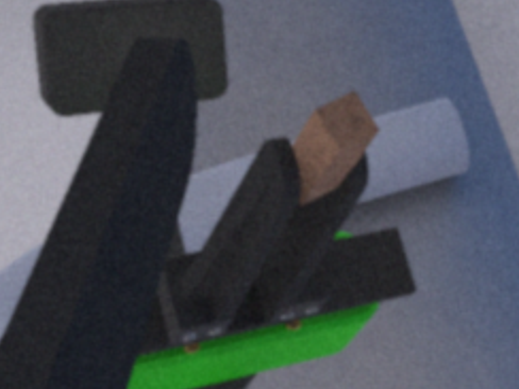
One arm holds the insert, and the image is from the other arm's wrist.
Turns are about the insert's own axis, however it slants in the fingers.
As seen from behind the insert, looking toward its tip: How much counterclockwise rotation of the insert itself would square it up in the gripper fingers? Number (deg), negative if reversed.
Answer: 16

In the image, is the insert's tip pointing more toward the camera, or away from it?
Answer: Toward

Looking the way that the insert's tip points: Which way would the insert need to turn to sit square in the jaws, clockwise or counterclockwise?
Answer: Counterclockwise

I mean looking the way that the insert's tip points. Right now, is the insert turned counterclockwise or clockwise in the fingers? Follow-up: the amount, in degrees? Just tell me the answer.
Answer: Clockwise, 16 deg
